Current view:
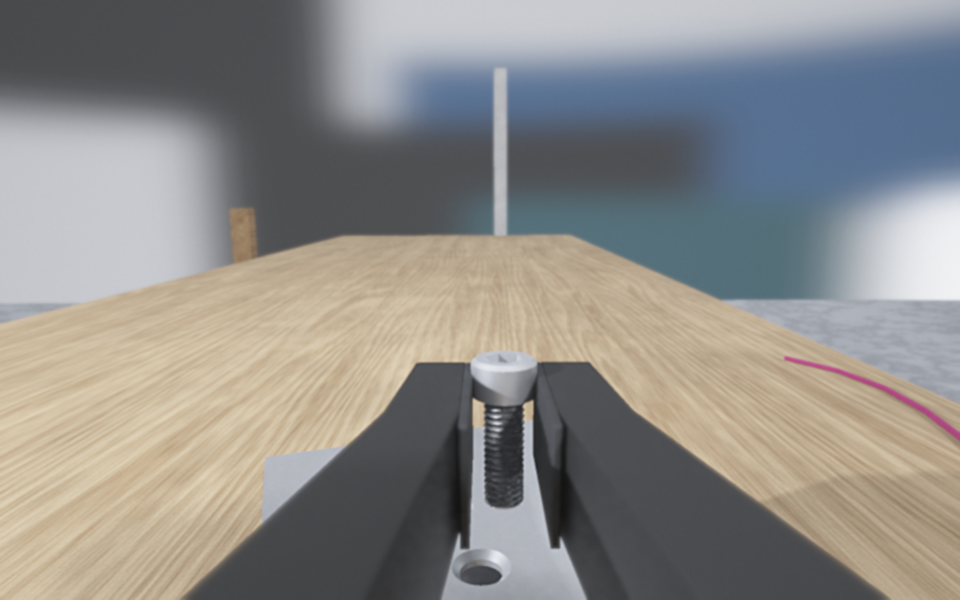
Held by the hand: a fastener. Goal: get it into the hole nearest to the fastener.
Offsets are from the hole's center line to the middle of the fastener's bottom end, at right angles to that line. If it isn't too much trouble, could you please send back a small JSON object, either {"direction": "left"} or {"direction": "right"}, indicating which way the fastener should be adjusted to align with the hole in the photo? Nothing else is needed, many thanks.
{"direction": "left"}
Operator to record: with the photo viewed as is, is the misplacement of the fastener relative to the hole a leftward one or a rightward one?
Rightward
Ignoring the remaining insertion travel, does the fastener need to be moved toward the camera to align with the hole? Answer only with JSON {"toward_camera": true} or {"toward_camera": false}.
{"toward_camera": true}
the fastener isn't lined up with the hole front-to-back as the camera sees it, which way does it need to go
forward, toward the camera
